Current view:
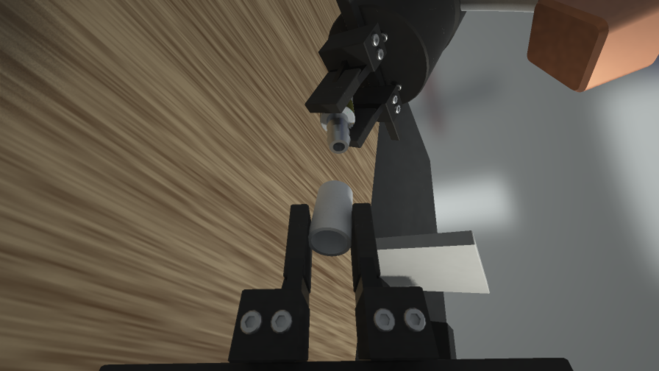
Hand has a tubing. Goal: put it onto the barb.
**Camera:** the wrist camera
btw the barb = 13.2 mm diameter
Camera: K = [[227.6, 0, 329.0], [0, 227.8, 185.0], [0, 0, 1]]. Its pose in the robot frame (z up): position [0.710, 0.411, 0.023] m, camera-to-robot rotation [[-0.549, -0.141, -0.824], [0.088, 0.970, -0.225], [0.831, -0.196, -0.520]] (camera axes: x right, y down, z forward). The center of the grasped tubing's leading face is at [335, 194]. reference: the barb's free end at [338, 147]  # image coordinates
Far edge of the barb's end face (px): [339, 153]
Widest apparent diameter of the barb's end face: 19 px
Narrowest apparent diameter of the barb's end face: 14 px
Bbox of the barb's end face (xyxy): [329, 139, 348, 153]
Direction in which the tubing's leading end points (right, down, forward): [0.10, -0.60, 0.80]
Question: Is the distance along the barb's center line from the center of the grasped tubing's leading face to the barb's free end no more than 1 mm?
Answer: No
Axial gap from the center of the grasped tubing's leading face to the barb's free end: 28.7 mm
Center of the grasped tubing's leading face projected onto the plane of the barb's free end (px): [333, 151]
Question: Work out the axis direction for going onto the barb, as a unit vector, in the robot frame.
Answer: [-0.38, -0.91, -0.17]
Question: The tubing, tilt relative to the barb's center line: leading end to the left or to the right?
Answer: Right
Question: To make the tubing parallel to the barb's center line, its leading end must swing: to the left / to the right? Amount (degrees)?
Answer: Left, 6°
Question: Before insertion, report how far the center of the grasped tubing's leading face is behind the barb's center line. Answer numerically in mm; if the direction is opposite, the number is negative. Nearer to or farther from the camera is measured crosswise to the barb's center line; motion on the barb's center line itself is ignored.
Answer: 3.5
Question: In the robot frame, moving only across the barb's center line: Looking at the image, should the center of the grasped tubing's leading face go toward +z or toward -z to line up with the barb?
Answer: +z
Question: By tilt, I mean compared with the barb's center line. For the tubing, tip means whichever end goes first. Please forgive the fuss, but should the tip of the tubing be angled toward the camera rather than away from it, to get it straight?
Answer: Yes
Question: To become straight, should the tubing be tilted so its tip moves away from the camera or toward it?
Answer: It should be tilted so its tip moves toward the camera.
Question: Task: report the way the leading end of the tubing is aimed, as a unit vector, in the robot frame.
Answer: [-0.63, -0.75, -0.21]
